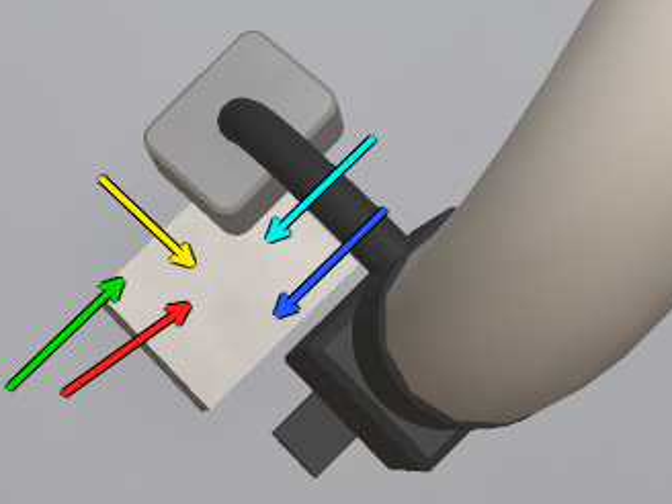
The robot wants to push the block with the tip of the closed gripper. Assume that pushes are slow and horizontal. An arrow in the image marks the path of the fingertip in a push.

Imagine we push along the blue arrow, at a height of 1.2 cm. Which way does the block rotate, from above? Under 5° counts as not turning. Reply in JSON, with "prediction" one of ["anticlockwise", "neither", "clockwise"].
{"prediction": "clockwise"}
